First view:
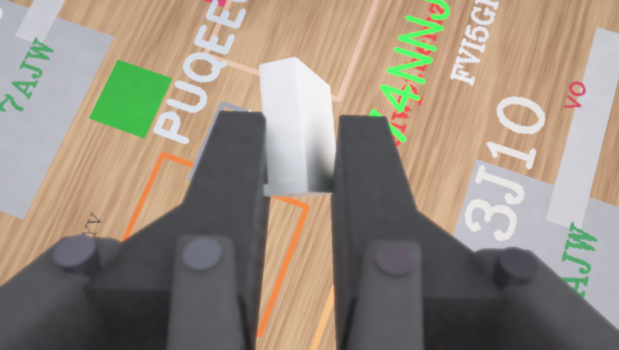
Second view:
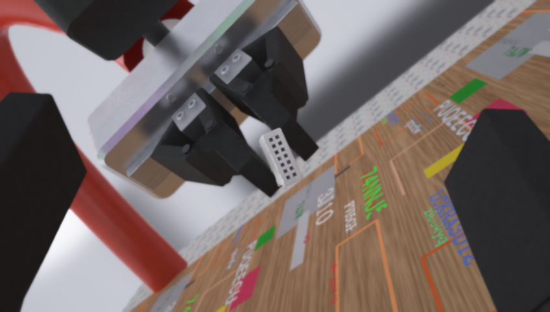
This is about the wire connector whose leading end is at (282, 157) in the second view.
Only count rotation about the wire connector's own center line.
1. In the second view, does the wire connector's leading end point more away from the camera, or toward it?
toward
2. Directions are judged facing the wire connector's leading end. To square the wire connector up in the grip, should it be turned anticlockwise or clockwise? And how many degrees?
21° anticlockwise
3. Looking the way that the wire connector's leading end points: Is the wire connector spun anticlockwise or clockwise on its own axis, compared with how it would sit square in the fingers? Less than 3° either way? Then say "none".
anticlockwise
